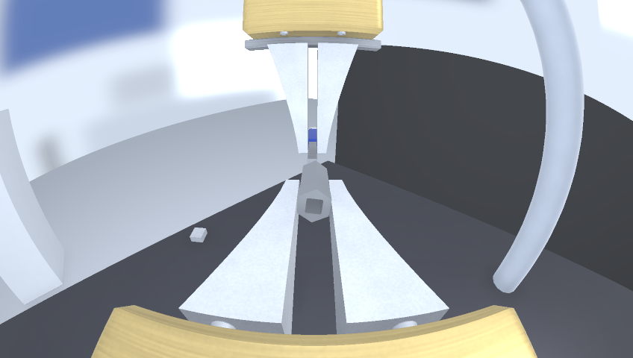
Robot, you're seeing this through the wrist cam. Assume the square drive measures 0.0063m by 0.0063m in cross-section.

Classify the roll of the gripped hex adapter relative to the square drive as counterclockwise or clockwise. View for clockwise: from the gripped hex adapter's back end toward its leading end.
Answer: clockwise

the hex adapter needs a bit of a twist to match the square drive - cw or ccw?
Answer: ccw

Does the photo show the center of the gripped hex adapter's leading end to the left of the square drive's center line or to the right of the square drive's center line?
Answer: right

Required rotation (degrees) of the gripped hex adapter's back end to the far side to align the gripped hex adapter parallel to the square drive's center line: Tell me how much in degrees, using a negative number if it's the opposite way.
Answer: 0

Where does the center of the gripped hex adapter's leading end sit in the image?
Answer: (314, 173)

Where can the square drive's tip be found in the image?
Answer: (312, 163)

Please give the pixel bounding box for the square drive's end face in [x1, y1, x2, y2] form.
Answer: [307, 158, 317, 168]

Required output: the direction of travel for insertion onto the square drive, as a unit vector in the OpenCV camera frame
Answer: [-0.01, -0.35, 0.94]

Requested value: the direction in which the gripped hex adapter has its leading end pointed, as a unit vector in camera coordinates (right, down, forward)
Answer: [-0.01, -0.36, 0.93]

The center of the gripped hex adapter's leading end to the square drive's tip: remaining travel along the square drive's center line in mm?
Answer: 19.0 mm

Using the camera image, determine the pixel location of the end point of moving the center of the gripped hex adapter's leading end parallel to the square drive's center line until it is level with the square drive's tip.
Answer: (314, 163)

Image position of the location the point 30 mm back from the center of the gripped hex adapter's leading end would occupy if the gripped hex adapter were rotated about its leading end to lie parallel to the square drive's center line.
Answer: (314, 196)
